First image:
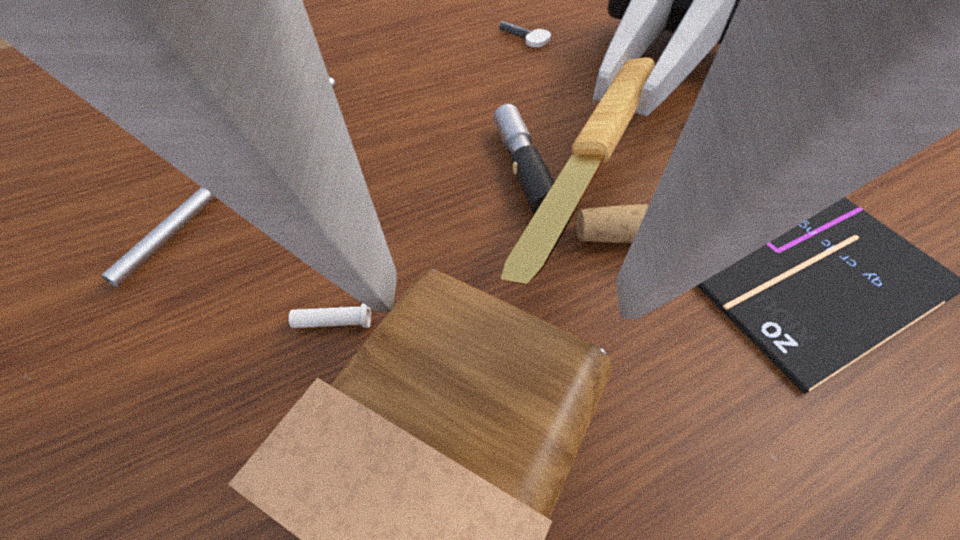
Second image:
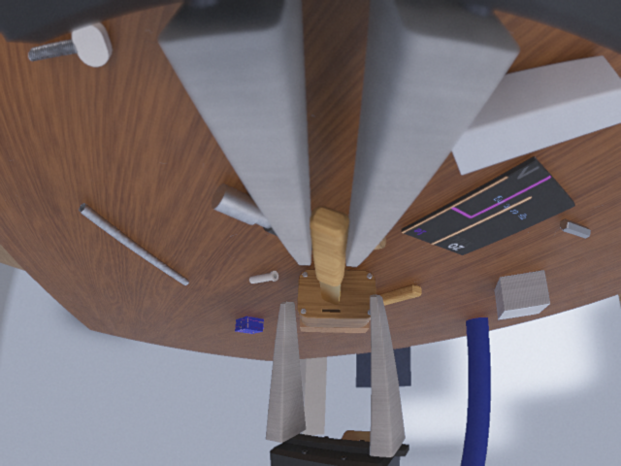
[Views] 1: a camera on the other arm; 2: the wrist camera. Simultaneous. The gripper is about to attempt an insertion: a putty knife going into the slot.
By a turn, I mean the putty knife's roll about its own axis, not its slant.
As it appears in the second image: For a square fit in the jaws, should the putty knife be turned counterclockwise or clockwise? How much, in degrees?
21° counterclockwise
